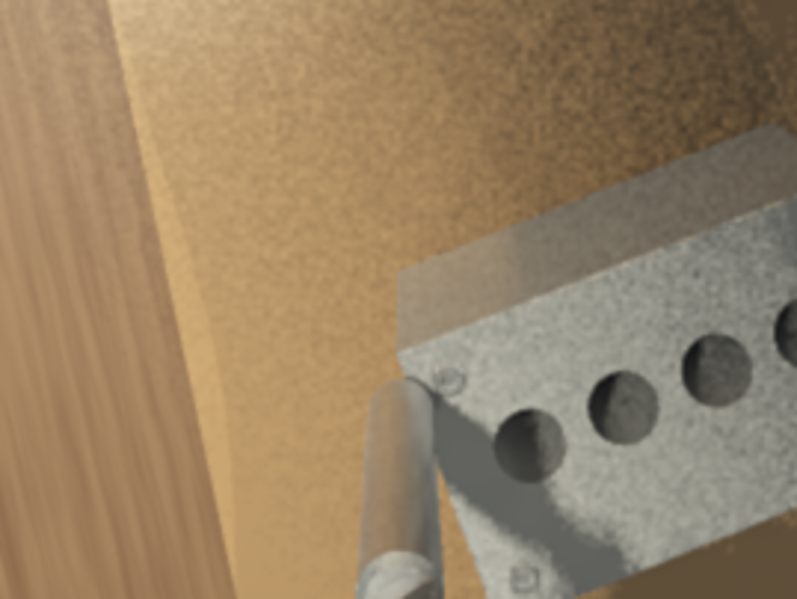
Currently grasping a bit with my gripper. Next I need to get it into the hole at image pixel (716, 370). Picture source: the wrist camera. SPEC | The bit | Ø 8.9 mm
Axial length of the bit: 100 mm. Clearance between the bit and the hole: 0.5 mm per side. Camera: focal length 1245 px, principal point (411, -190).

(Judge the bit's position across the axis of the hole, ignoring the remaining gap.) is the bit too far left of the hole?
yes
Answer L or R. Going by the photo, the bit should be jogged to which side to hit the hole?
R
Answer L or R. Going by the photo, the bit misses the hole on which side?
L
